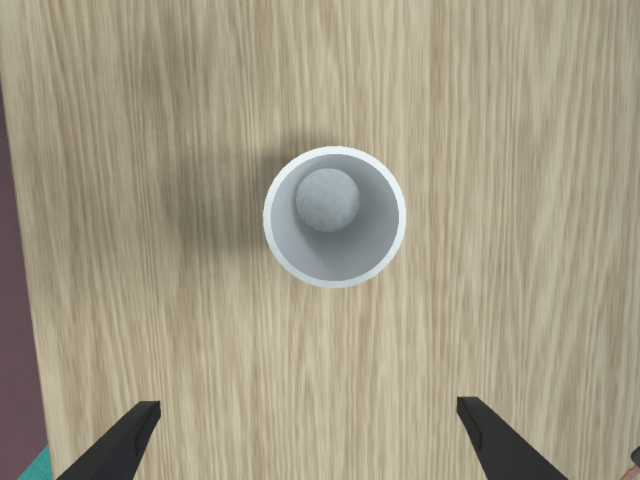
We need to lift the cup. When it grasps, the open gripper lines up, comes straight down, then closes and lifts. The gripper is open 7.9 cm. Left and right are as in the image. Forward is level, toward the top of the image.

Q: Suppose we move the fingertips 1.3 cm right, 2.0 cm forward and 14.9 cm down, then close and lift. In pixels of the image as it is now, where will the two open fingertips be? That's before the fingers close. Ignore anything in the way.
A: [258, 239] and [405, 238]

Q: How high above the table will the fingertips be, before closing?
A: 6.4 cm

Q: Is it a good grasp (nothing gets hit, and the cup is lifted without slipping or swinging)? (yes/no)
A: yes

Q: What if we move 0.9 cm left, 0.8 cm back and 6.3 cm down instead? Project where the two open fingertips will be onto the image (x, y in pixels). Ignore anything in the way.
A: [183, 348] and [388, 346]

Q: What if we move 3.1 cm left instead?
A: [44, 409] and [343, 405]

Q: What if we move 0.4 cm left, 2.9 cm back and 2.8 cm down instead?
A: [177, 449] and [417, 445]
